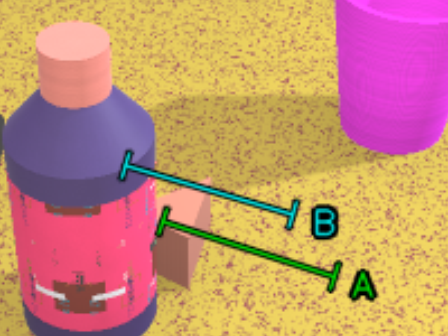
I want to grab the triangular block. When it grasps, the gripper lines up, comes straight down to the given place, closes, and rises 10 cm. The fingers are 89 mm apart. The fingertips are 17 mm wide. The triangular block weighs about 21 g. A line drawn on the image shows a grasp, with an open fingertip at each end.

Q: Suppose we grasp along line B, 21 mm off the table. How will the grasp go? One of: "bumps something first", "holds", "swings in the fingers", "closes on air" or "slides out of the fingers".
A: holds
